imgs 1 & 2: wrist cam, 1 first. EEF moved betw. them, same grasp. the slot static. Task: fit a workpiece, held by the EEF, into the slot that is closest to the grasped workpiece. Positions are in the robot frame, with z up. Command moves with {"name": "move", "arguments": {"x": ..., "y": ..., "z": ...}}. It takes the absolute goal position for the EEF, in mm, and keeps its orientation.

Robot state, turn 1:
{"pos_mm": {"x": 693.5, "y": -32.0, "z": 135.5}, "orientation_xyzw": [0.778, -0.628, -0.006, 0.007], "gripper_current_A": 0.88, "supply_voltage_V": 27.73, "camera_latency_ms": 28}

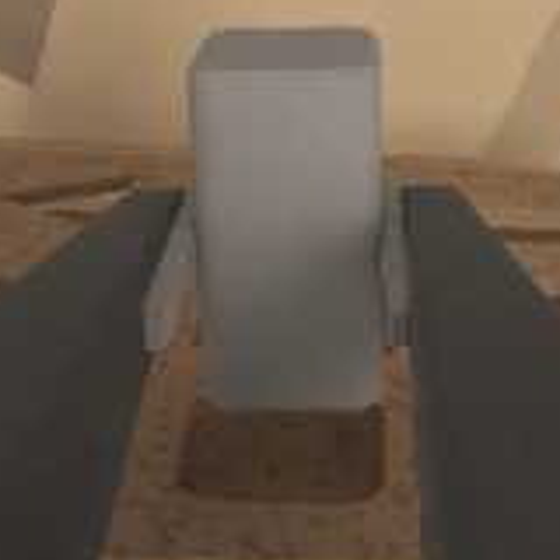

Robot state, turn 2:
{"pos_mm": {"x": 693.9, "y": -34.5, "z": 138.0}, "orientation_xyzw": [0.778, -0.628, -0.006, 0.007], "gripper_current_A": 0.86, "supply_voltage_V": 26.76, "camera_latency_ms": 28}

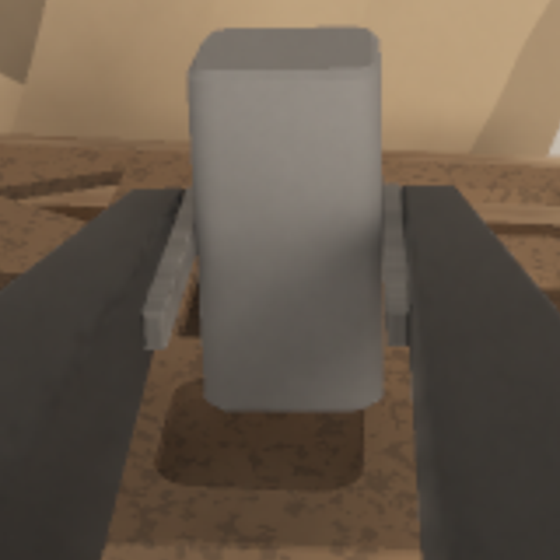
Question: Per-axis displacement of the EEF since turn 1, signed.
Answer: {"x": 0.4, "y": -2.5, "z": 2.5}

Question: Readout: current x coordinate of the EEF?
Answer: 693.9 mm
